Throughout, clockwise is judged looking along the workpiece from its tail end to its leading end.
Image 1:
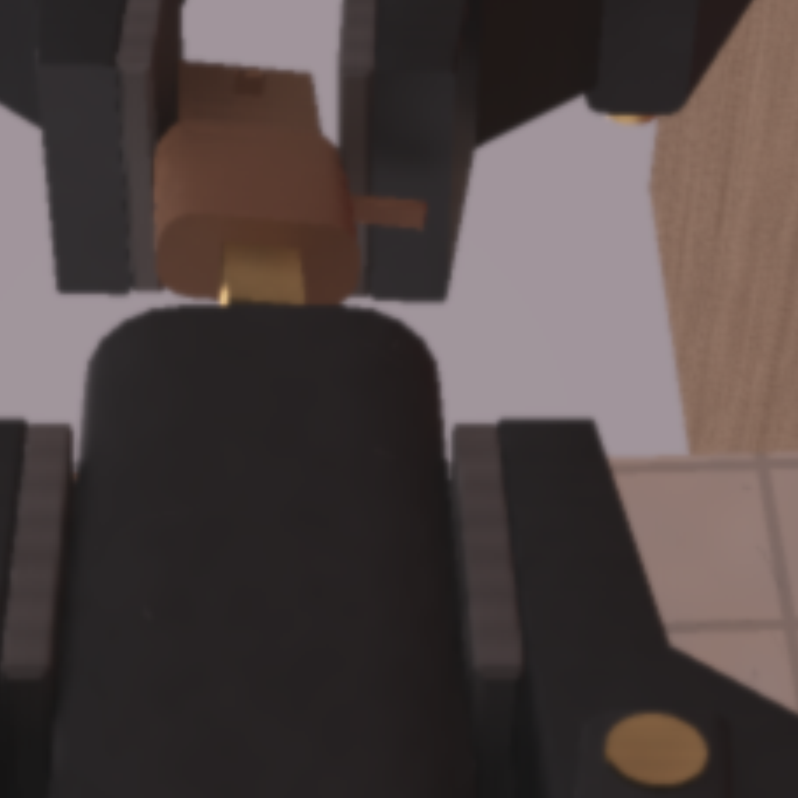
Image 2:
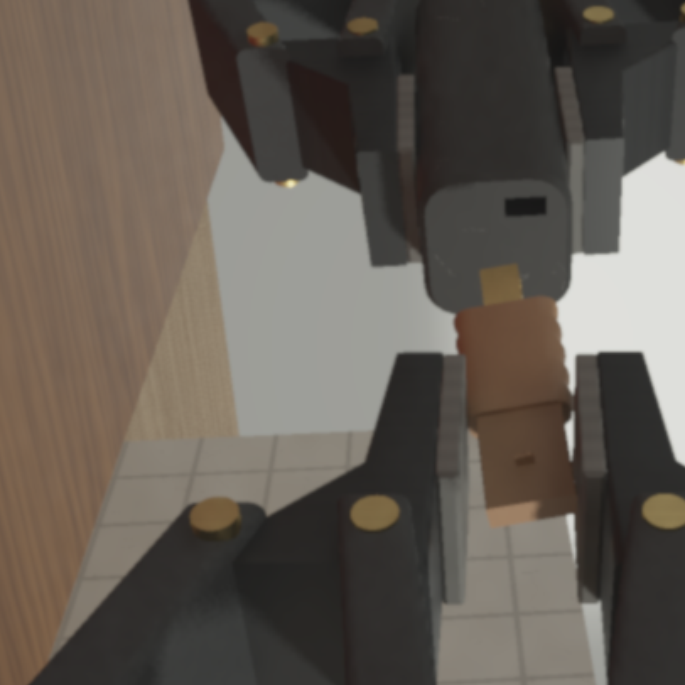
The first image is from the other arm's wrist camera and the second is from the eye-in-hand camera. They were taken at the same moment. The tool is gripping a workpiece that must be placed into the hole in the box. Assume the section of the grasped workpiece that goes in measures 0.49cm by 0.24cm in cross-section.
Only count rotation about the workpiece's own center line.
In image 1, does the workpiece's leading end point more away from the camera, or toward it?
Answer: Toward
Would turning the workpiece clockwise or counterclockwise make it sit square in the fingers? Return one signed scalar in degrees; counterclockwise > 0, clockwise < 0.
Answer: -7
